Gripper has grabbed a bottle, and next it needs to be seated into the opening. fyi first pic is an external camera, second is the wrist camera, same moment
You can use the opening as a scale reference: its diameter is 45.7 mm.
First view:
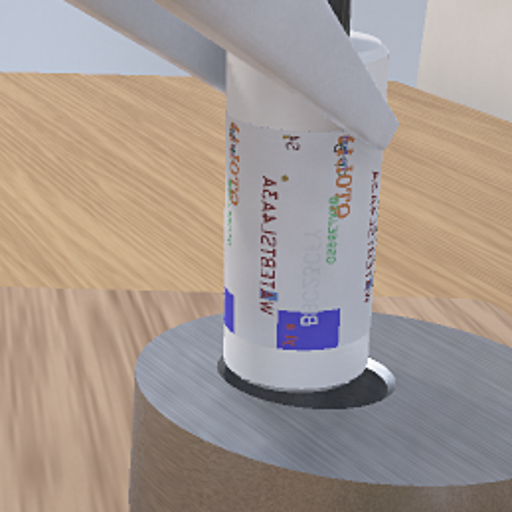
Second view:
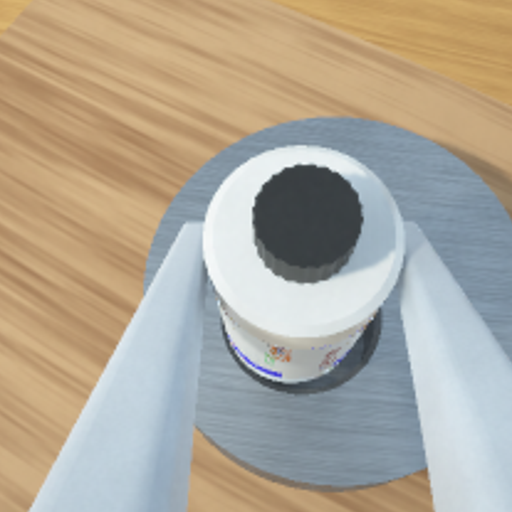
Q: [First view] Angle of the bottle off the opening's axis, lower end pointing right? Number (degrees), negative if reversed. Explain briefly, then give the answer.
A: Lower end at (295, 364)
50 mm back along its center line: (302, 187)
If it were straight, that would be at (315, 184)
The difference has a component of 12.1 px left
At about 3.87 px/mm, that's 12.1 / 3.87 = 3.1 mm
Its top leans asin(3.1 / 50) = 4° that way, so its lower end points right
Answer: +4

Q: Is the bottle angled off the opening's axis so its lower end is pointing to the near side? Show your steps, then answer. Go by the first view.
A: Lower end at (295, 364)
50 mm back along its center line: (302, 187)
If it were straight, that would be at (315, 184)
The difference has a component of 3.0 px to the near side
At about 0.89 px/mm, that's 3.0 / 0.89 = 3.4 mm
Its top leans asin(3.4 / 50) = 4° that way, so its lower end points to the far side
Answer: no

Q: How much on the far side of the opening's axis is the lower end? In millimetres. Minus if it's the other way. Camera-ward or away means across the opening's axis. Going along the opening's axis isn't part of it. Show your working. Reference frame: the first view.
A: The first view: lower end at (295, 364), opening at (306, 373)
The second view: lower end at (291, 319), opening at (301, 315)
Let g be the gap along the axis, d the offset away from the first view's camera, and s the offset to the right in the first view
s ≈ -3.4 mm
In the first view it looks 2.1 mm out along the axis: 0.93 g + 0.36 d = 2.1
In the second view it looks -3.0 mm across the axis (right is positive): -0.81 d + 0.59 s = -3.0
Solving: g = 1.8 mm, d = 1.2 mm
Answer: +1.2

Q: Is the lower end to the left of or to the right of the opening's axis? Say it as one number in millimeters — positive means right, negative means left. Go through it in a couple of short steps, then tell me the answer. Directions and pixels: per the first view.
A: Lower end at (295, 364), opening at (306, 373)
Gap along the axis ≈ 1.8 mm
Pushed straight in, it lands at (294, 370)
Its miss has a component of 12.1 px left
Scale that way ≈ 3.61 px/mm
Offset = 12.1 / 3.61 = 3.4 mm
Answer: -3.4
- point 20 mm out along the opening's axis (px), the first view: (314, 304)
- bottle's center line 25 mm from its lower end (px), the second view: (294, 301)
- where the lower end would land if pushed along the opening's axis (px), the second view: (291, 320)

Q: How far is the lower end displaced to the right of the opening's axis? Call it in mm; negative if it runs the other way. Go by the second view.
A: -3.1

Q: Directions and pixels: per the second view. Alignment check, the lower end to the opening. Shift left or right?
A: right
